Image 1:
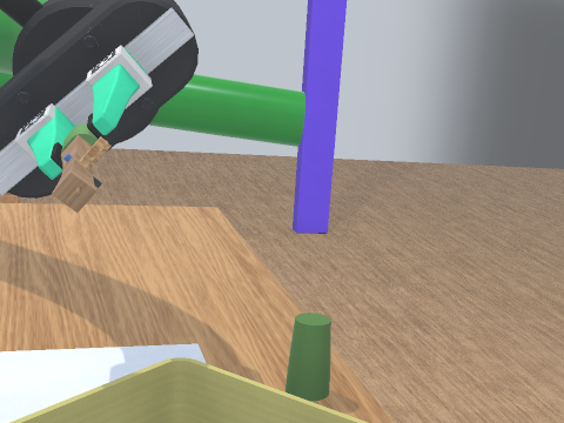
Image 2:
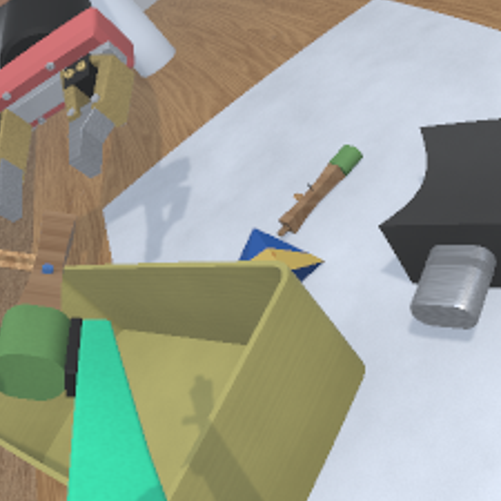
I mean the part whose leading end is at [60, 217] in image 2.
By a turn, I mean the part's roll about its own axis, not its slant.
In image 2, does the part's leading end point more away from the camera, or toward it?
away
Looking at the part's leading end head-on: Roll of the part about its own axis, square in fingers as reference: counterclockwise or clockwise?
counterclockwise
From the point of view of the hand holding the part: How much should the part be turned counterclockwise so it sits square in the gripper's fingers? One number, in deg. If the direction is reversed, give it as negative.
8.3
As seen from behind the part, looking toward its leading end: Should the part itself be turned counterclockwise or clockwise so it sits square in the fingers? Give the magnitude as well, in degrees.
8.3 degrees counterclockwise
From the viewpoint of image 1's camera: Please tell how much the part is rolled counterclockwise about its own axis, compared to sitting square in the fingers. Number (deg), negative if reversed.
8.3
